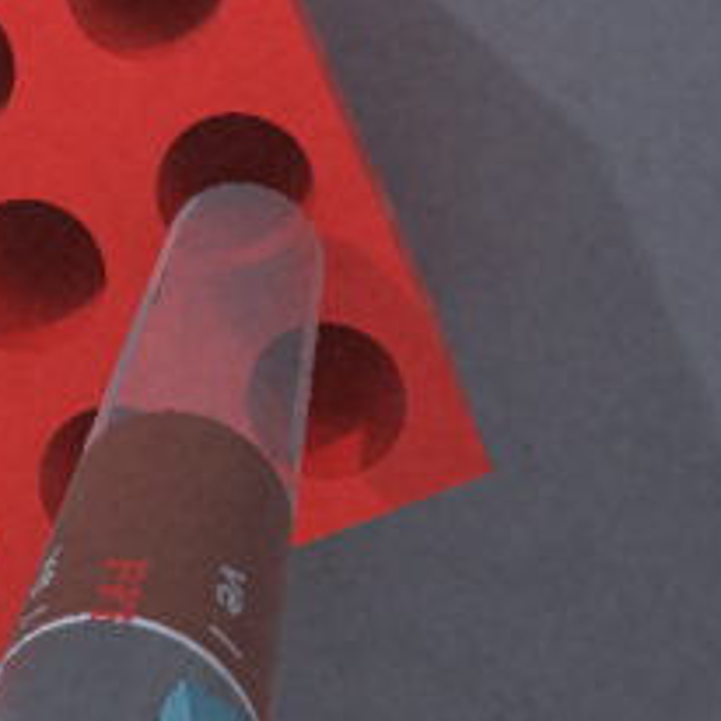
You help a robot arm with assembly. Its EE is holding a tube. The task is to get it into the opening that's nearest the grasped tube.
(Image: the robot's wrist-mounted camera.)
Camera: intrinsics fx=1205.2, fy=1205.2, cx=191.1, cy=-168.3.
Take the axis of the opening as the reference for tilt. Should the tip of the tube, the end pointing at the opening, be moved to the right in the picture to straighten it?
No

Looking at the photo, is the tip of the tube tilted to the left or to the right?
To the right.

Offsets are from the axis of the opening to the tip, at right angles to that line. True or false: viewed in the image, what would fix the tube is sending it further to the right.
False

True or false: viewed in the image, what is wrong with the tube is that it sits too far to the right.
True

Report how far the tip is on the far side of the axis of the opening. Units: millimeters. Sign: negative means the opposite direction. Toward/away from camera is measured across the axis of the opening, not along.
+9.1

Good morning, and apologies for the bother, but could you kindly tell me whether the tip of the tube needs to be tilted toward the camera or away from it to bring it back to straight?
Away

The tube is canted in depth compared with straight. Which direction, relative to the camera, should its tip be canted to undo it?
Away from the camera

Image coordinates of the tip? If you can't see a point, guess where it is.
(245, 255)

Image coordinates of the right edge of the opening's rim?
(316, 196)

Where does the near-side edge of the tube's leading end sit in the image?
(246, 188)

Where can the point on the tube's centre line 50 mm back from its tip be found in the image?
(200, 432)

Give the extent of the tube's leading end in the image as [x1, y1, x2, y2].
[175, 188, 316, 321]

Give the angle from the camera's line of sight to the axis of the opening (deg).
19.4°

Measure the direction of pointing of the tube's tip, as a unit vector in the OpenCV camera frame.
[0.17, -0.15, 0.97]

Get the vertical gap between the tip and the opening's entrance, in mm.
6.6 mm

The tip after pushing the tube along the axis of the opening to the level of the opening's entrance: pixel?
(245, 241)

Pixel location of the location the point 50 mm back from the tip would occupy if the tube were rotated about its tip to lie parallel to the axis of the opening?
(242, 399)
